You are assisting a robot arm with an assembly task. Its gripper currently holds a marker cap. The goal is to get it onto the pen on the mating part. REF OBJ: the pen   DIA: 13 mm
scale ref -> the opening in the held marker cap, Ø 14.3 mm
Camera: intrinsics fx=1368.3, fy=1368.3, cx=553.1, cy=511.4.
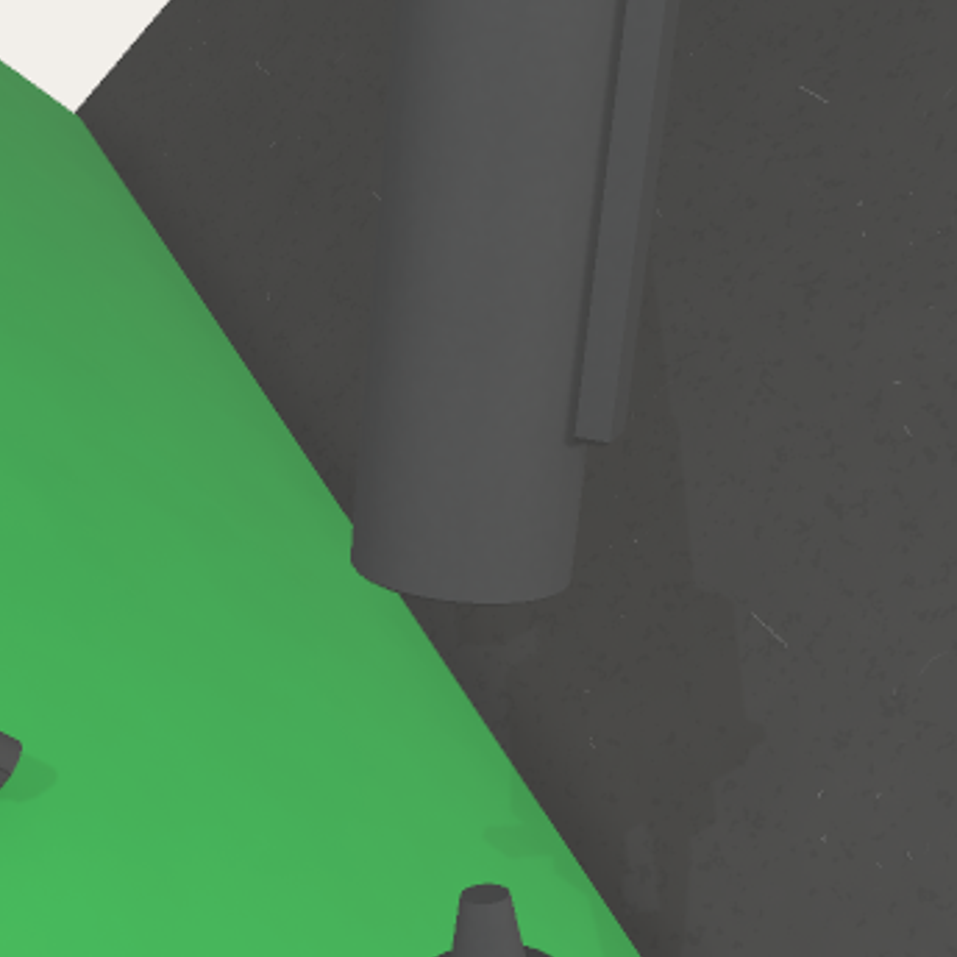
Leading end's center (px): (460, 570)
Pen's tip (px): (485, 893)
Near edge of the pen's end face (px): (485, 904)
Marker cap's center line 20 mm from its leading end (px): (488, 301)
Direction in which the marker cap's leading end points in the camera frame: [-0.11, 0.96, 0.25]
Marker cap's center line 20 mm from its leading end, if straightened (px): (448, 298)
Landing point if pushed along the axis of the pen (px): (475, 901)

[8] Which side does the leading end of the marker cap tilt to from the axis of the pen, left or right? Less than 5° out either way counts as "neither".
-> Left

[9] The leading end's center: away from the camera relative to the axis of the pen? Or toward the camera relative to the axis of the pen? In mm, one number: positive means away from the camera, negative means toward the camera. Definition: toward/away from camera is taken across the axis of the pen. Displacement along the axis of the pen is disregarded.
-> -1.4

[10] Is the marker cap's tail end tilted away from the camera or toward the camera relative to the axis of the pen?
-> Toward

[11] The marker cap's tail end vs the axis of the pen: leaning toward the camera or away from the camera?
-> Toward
